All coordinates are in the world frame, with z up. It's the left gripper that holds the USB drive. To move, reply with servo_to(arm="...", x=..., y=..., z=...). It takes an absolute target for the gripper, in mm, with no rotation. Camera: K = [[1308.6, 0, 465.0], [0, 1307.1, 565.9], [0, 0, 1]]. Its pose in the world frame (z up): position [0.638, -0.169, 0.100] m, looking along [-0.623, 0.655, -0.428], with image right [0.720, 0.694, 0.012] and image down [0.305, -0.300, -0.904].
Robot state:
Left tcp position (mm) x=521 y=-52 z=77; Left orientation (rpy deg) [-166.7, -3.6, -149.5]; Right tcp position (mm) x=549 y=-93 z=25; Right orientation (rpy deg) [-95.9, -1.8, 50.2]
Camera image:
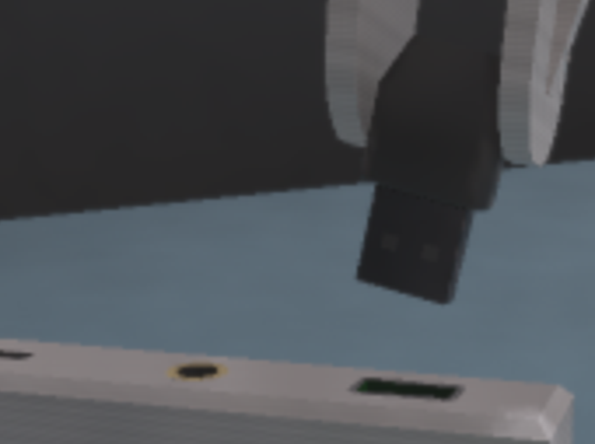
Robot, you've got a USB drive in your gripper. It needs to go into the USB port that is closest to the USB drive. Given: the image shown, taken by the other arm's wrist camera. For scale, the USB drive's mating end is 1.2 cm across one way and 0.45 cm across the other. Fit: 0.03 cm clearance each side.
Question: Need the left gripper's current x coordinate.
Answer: 521 mm

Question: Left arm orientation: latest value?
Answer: [-166.7, -3.6, -149.5]
